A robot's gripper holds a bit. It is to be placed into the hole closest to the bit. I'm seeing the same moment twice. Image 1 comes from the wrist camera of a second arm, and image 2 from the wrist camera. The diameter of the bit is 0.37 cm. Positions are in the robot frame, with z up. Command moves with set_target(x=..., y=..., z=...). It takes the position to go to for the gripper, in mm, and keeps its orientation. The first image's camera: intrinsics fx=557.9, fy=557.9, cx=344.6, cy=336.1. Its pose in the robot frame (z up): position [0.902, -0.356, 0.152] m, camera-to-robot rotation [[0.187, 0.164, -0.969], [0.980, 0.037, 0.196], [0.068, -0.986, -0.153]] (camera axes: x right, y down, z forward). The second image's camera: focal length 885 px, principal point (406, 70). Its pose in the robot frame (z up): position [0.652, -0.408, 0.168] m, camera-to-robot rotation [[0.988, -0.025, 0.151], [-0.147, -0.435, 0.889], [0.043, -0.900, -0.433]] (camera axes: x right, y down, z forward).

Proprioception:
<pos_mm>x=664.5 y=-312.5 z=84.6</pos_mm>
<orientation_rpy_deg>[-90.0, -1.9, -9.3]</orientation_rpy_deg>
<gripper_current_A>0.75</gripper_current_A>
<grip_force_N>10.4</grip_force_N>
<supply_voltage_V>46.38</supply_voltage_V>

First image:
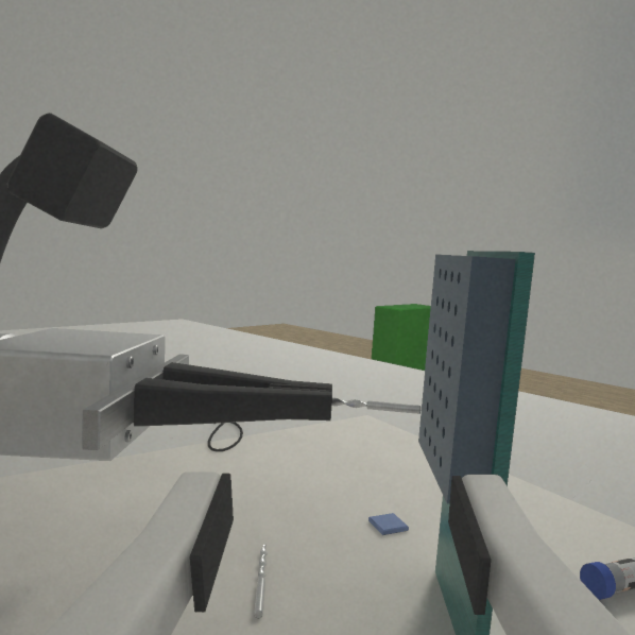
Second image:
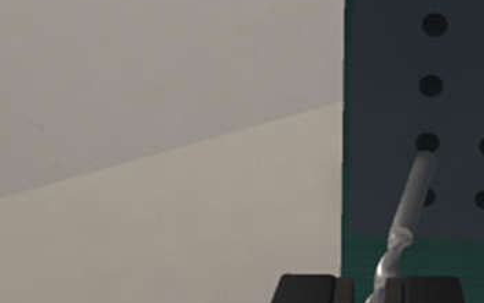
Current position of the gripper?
x=664.5 y=-312.5 z=84.6
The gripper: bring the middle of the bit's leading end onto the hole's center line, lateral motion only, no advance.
set_target(x=664.6, y=-312.5, z=86.2)
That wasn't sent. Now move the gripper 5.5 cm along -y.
set_target(x=664.5, y=-367.5, z=84.6)
